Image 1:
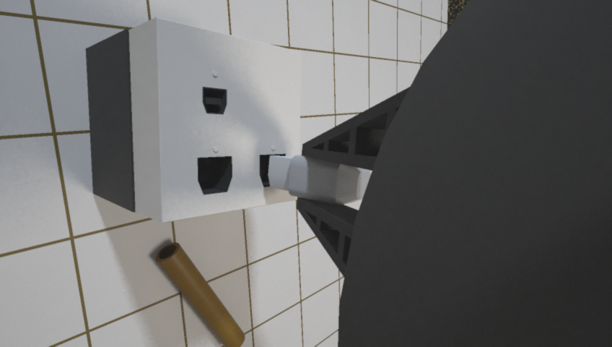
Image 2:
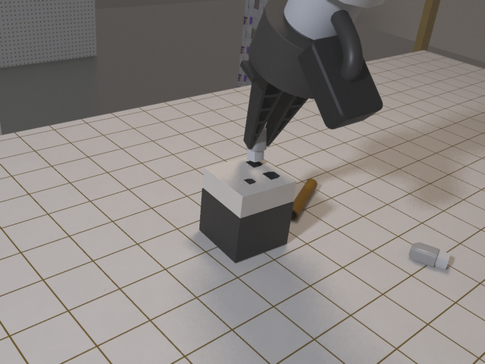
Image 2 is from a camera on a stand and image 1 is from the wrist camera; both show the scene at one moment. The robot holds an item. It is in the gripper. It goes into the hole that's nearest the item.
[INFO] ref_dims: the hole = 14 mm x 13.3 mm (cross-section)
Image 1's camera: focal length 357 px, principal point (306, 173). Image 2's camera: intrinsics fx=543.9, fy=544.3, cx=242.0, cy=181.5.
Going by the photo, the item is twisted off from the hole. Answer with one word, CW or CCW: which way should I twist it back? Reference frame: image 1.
CCW
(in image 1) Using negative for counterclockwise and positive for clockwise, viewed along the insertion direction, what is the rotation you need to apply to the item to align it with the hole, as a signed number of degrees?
-4.0°
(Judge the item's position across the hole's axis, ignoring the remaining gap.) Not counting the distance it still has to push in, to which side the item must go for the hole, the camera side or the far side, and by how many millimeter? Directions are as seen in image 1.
To the far side, 1 mm.
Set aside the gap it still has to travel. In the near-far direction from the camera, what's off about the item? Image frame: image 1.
It's too near the camera.
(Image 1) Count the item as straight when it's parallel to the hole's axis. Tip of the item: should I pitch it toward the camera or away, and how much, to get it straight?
Away, 11.5°
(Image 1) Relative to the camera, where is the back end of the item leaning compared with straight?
Away from the camera
